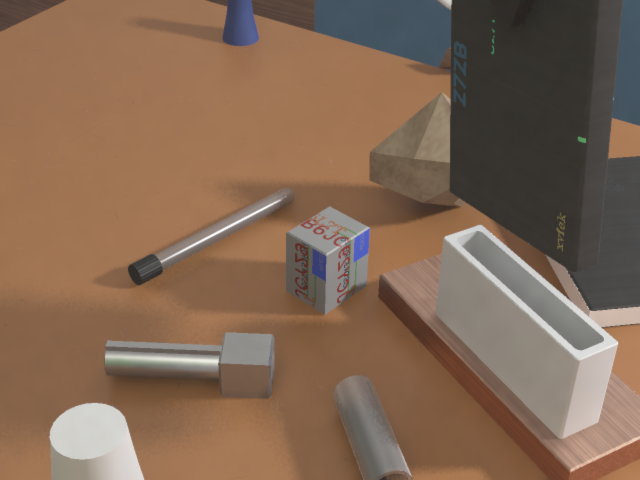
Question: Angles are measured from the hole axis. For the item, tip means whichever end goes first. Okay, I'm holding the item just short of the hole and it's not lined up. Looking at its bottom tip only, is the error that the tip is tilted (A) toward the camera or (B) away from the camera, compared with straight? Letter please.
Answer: A

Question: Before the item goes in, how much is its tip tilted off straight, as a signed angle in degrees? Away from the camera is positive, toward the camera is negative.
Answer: -4.9°

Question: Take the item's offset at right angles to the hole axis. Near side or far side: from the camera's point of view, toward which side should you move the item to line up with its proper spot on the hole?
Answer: Near side

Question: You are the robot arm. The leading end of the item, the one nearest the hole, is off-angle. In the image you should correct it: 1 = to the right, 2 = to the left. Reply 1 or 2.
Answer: 2

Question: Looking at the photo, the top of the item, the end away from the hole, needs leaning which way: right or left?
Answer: right

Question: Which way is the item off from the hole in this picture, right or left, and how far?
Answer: Left, 5.8 mm

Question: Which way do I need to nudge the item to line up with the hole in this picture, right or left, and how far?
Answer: Right, 5.8 mm
